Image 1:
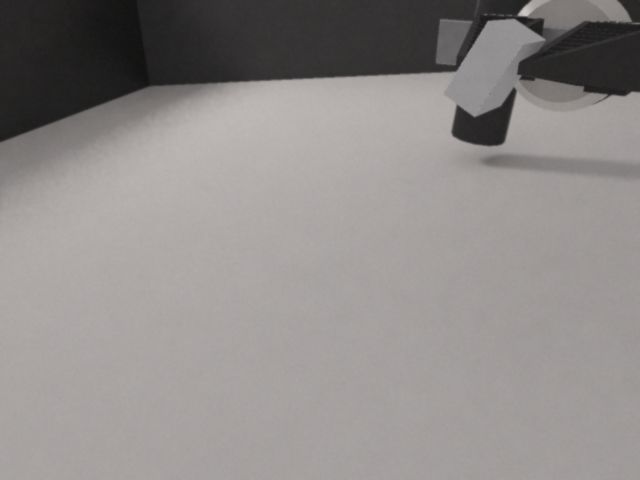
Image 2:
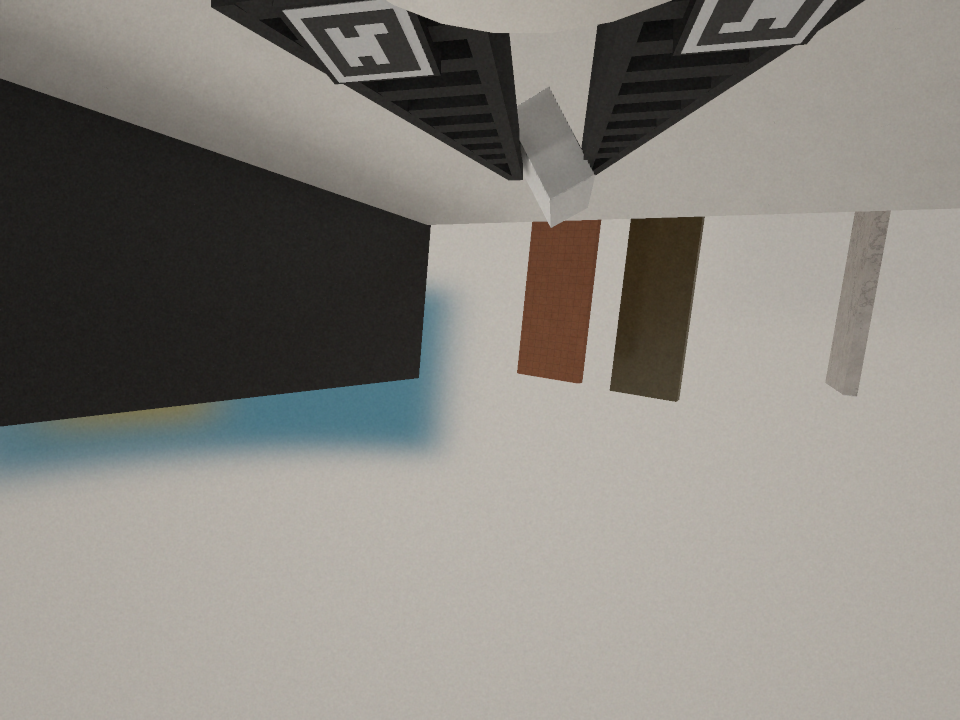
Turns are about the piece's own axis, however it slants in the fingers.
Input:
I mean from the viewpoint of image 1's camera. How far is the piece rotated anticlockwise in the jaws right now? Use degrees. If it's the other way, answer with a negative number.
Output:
-27

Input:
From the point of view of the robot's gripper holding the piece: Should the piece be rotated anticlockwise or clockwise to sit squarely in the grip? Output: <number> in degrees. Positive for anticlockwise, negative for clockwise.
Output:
-27
